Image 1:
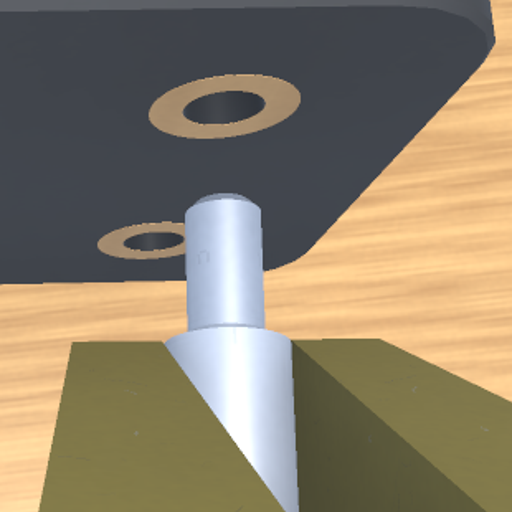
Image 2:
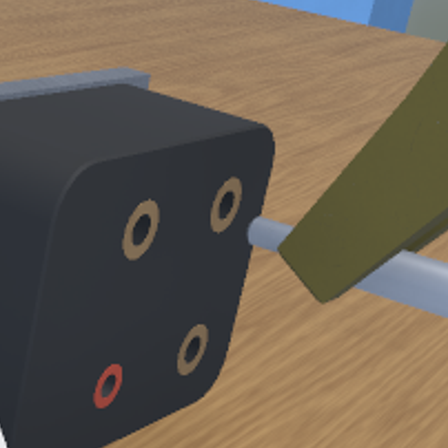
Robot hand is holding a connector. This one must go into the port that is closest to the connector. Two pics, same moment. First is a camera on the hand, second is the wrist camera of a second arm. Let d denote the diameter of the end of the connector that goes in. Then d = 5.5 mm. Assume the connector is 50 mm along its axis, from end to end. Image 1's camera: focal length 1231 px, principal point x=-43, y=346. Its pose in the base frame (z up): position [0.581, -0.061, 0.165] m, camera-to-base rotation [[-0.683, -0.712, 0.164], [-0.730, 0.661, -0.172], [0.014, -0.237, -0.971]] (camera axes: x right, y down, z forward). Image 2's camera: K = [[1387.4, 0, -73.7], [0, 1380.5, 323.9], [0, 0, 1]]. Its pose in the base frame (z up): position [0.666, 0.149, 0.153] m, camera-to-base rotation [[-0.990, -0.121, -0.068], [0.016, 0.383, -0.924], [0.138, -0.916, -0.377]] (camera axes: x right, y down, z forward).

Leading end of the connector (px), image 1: x=222, y=203
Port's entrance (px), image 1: x=223, y=108
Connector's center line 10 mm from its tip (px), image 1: x=226, y=332
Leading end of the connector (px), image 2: x=252, y=229
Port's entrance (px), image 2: x=226, y=205
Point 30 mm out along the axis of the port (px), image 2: x=372, y=254
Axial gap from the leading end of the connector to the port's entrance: 0.64 cm
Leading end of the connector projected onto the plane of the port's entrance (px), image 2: x=222, y=219
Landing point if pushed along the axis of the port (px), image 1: x=215, y=124
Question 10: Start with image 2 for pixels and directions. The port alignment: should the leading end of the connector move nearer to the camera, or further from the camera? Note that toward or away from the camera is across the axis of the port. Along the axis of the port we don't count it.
Nearer
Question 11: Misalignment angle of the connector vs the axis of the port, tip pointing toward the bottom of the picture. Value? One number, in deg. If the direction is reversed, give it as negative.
+1
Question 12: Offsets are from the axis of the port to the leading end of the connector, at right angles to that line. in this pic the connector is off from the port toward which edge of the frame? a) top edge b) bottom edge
b
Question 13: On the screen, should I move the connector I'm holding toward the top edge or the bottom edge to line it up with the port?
top
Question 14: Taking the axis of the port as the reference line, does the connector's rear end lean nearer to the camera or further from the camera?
Nearer
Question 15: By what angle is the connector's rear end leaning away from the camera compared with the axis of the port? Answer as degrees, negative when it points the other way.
-4
